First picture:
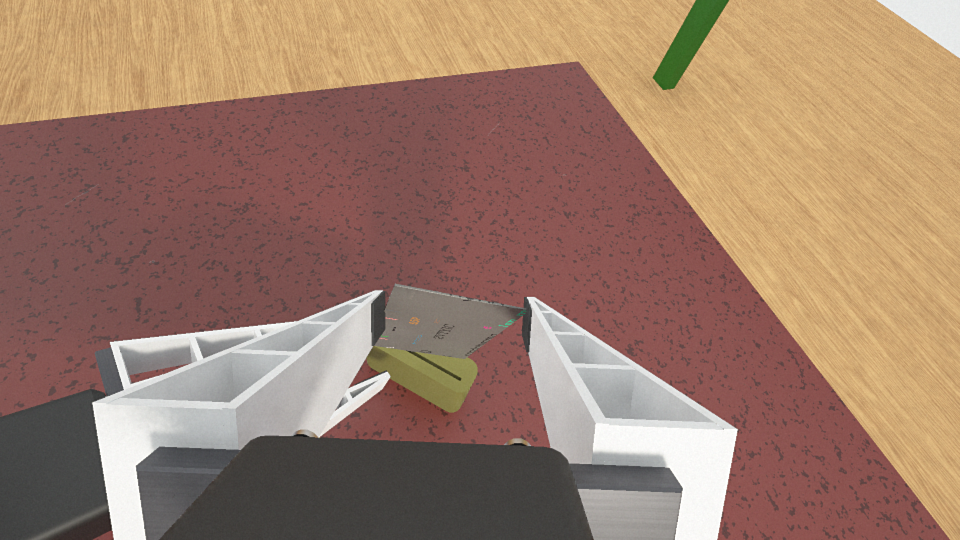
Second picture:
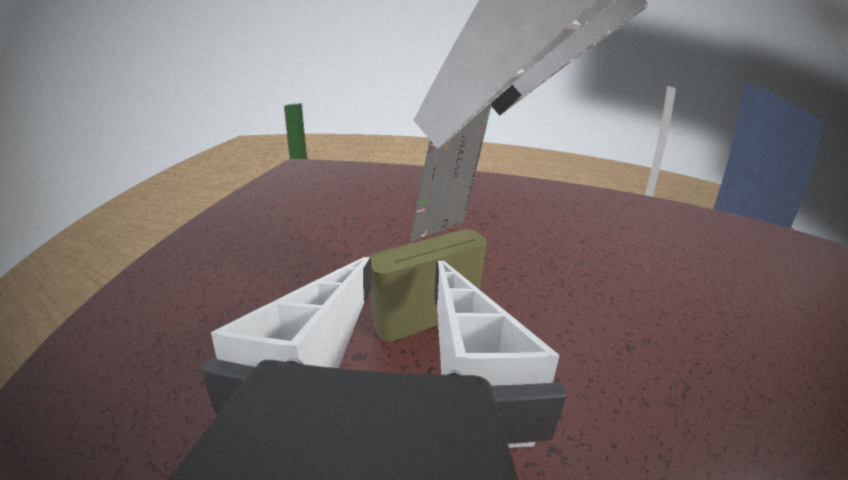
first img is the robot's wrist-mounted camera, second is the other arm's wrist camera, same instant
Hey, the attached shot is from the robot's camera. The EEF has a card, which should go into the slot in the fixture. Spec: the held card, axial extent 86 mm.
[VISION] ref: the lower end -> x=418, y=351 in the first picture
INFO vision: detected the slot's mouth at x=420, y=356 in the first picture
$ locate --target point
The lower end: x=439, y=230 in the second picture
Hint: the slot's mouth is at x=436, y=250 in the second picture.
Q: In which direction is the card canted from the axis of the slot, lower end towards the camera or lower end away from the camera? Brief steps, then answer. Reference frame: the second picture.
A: If it were straight, the card would be seen about 61° from end-on
It's seen about 68° from end-on
Its top leans 68 - 61 = 7° away from the camera, so its lower end points towards the camera
Answer: Towards
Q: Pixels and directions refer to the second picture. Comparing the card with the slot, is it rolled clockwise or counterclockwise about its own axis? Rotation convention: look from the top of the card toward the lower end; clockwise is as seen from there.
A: Counterclockwise
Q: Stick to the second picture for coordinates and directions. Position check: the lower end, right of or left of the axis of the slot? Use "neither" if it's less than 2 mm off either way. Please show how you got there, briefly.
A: Lower end at x=439, y=230, slot at x=436, y=250
Gap along the axis ≈ 14.6 mm
Pushed straight in, it lands at x=438, y=252
Its miss has a component of 1.9 px right
Scale that way ≈ 1.7 px/mm
Offset = 1.9 / 1.7 = 1.1 mm
Answer: neither
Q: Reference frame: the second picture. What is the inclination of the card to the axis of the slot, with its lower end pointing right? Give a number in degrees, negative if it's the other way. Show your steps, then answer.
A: Lower end at x=439, y=230
50 mm back along its center line: x=459, y=143
If it were straight, that would be at x=442, y=143
The difference has a component of 16.7 px right
At about 1.96 px/mm, that's 16.7 / 1.96 = 8.5 mm
Its top leans asin(8.5 / 50) = 10° that way, so its lower end points left
Answer: -10
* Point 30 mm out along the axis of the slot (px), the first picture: x=422, y=338
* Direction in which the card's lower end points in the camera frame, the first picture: [-0.33, 0.41, 0.85]
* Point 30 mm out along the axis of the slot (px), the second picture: x=438, y=203
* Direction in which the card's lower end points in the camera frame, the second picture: [-0.19, 0.89, 0.41]
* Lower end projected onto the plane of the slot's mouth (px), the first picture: x=418, y=360
